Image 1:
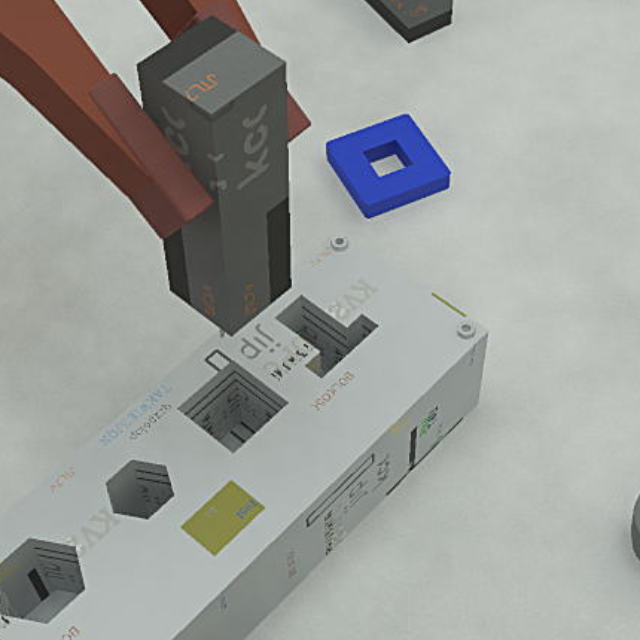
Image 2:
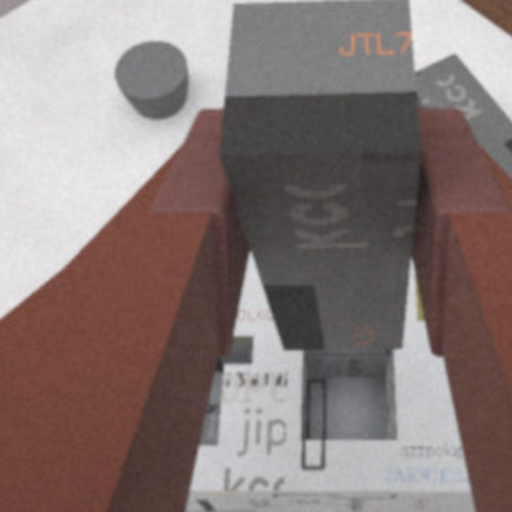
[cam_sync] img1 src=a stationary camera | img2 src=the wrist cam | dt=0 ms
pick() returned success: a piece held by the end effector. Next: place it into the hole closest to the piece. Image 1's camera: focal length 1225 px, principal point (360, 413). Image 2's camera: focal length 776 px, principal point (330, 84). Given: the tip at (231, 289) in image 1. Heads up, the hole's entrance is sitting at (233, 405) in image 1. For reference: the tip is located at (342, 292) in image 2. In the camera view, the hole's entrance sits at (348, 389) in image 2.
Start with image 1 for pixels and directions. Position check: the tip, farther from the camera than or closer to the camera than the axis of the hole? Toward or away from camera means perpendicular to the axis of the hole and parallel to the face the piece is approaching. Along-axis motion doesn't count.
Closer

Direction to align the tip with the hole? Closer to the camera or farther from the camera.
Farther

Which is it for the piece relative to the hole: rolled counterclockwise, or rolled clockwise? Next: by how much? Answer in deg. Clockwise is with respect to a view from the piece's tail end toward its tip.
Counterclockwise, 0.2°

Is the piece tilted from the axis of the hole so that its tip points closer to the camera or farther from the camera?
Closer

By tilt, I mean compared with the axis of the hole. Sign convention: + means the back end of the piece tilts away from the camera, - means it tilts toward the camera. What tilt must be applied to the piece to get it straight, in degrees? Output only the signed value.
-1.6

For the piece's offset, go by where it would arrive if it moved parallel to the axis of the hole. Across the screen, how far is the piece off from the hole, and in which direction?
4.8 mm to the right
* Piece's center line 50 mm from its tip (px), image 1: (219, 158)
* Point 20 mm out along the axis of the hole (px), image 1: (227, 370)
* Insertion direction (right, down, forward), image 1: [0.00, 0.54, 0.84]
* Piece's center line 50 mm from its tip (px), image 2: (331, 180)
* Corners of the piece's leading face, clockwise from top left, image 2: (287, 240), (396, 238), (402, 349), (283, 350)
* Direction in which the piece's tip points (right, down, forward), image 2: [0.05, 0.57, 0.82]
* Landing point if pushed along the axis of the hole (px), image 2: (339, 372)
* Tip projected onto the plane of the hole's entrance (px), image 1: (248, 408)
